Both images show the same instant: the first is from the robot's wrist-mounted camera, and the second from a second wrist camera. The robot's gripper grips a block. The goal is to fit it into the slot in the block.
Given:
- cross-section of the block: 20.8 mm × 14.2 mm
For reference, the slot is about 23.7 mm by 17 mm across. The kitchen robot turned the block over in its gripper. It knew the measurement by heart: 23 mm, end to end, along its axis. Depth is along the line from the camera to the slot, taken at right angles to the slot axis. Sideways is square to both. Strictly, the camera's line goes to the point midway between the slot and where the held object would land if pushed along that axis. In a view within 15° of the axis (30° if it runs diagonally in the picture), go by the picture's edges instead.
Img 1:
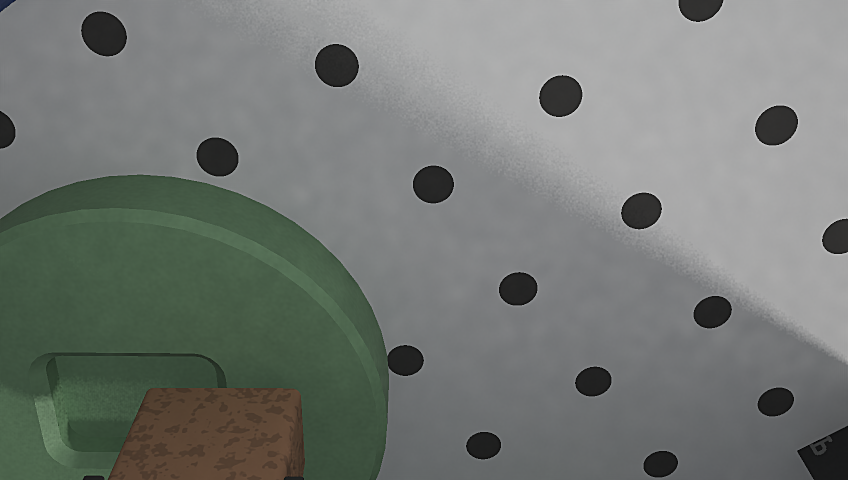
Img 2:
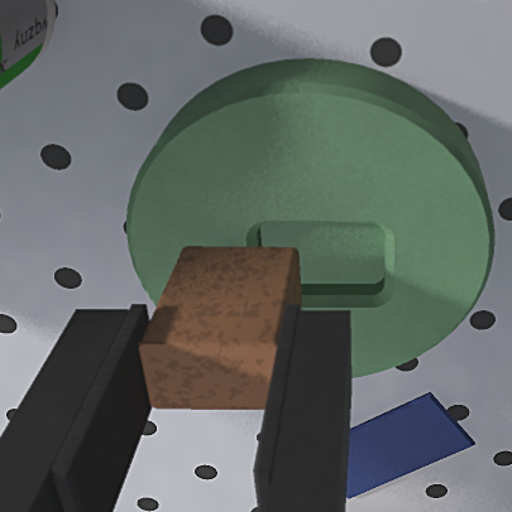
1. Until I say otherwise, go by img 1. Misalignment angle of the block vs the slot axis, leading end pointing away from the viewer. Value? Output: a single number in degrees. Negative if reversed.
0
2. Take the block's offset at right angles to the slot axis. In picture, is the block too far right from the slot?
Yes
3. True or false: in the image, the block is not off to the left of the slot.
True
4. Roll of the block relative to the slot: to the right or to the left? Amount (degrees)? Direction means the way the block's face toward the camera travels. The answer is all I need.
0 degrees
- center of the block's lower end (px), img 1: (227, 428)
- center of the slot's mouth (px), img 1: (133, 413)
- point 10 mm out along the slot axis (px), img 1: (111, 461)
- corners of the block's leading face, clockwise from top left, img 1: (145, 386), (300, 387), (305, 468), (158, 468)
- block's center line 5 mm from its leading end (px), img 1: (220, 452)
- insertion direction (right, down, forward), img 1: [-0.01, -0.45, 0.89]
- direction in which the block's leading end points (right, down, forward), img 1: [-0.01, -0.45, 0.89]
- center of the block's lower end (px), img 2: (243, 277)
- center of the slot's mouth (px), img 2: (321, 265)
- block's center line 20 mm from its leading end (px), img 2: (218, 361)
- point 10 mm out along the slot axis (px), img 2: (316, 303)
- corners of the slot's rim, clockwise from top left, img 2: (254, 228), (385, 229), (384, 301), (261, 300)
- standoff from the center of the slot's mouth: 3.3 mm
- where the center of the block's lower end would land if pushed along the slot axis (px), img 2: (246, 265)
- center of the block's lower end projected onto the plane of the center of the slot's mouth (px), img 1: (232, 413)
